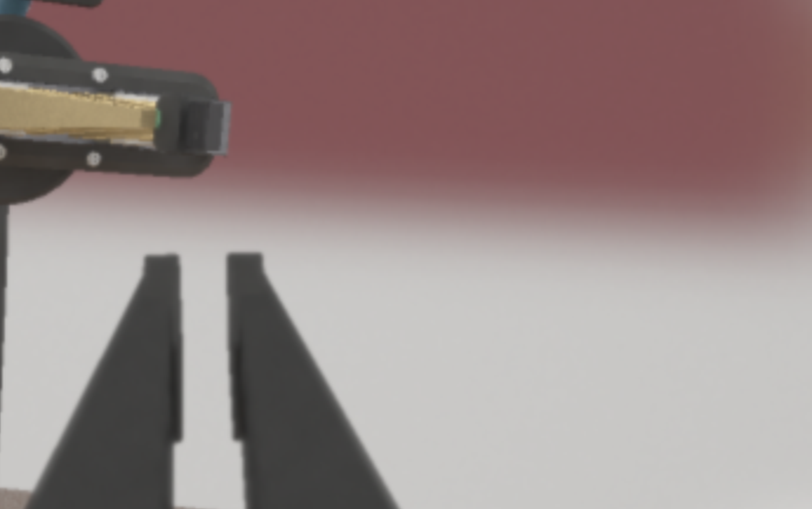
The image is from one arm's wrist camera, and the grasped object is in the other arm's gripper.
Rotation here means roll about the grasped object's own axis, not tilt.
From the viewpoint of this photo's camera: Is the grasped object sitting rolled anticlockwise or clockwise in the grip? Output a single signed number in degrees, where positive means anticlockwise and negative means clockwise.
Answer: 0.0

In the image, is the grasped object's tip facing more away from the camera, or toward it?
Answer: toward
